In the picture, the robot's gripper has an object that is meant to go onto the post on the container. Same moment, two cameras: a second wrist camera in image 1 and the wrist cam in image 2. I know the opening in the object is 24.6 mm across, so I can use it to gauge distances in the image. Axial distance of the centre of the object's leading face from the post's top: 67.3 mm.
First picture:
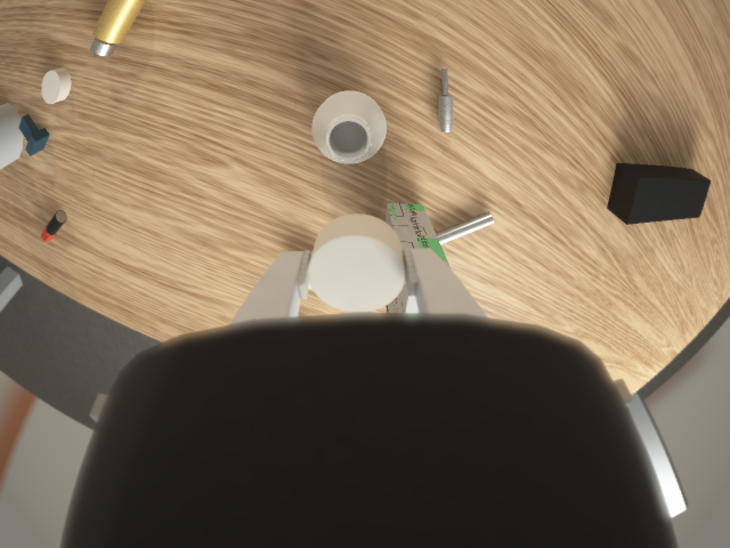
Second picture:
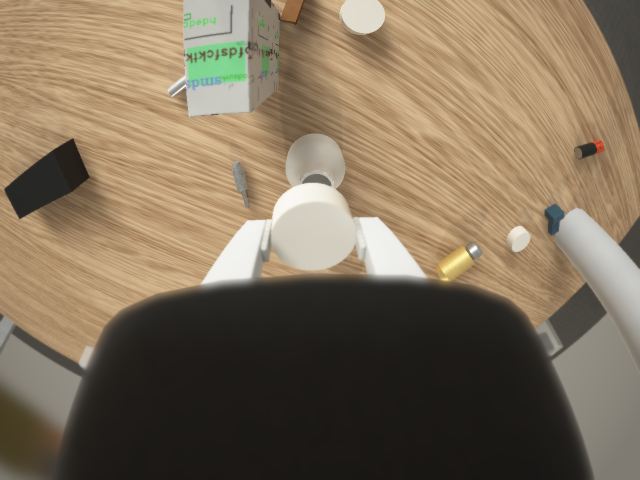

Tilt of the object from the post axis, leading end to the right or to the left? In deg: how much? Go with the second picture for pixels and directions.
3 degrees left

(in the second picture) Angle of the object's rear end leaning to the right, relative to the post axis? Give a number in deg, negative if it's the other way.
3

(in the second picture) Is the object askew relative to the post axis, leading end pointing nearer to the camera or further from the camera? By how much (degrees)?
0 degrees

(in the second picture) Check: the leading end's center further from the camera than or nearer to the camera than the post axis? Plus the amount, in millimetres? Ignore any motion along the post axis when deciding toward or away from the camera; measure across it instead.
21.6 mm nearer
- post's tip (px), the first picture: (348,139)
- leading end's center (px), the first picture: (358,252)
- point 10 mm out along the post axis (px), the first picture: (348,144)
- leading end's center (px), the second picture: (311,217)
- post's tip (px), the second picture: (316,187)
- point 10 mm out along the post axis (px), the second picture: (316,195)
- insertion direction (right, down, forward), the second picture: [-0.04, -0.61, 0.79]
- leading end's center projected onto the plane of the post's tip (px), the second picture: (310,155)
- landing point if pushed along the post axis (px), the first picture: (355,180)

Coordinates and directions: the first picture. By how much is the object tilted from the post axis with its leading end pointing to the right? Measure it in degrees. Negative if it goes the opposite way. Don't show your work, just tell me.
3
